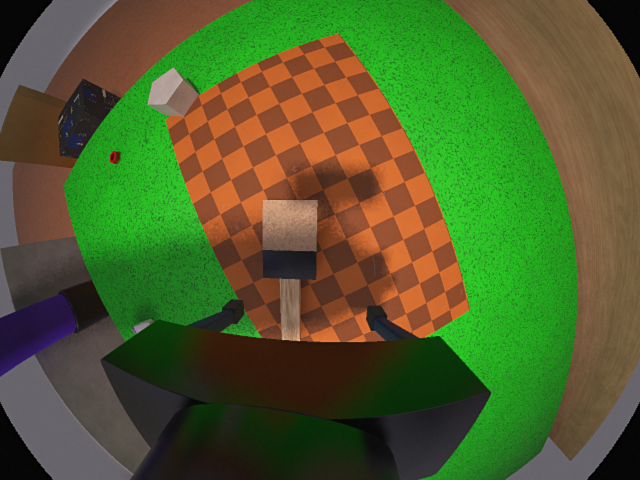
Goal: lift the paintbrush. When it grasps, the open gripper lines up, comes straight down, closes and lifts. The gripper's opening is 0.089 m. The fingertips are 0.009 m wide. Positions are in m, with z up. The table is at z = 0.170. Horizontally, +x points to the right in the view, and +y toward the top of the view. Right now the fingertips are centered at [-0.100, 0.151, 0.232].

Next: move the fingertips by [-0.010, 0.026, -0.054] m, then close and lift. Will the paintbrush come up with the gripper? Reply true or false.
true

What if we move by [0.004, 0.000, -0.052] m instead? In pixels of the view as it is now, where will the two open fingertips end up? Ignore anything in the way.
[265, 286] and [359, 289]

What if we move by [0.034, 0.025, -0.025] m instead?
[293, 268] and [402, 270]

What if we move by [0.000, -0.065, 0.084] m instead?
[222, 455] and [378, 465]

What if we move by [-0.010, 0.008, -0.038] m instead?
[246, 282] and [347, 286]

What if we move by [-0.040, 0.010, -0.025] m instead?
[210, 282] and [311, 290]

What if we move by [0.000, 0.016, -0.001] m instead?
[242, 287] and [367, 292]

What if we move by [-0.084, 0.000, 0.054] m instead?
[115, 321] and [223, 352]
